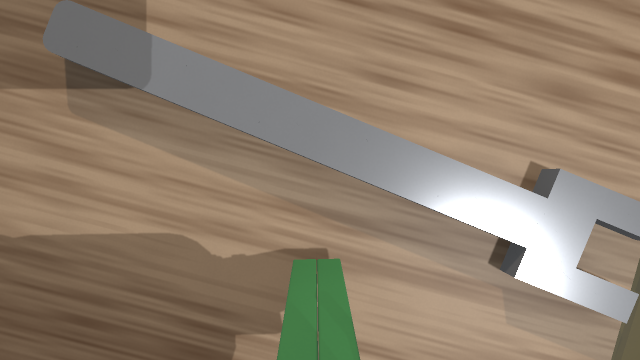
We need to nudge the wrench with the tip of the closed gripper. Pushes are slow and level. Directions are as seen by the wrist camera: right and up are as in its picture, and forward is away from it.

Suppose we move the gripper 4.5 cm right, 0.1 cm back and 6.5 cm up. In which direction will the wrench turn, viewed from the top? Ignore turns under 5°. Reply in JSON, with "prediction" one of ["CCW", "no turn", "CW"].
{"prediction": "CCW"}

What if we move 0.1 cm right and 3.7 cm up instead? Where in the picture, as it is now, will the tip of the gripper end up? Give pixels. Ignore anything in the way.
(320, 171)

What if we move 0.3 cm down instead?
(317, 280)
